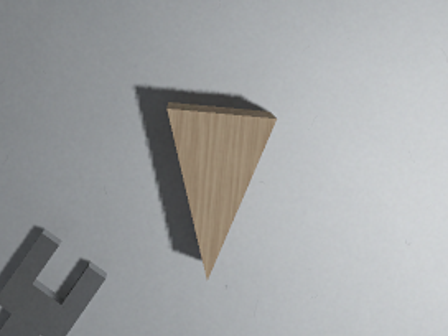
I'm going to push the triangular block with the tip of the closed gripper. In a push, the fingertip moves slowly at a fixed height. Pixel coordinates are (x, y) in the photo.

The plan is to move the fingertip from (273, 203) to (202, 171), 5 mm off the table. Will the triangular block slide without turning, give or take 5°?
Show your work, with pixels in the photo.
In the photo, it goes mostly left.
The center of mass is at (215, 163). Projected to the push's height, it's at (214, 159).
The push's line passes below the center of mass.
Pushing left, below the center of mass, turns it clockwise.
Answer: No
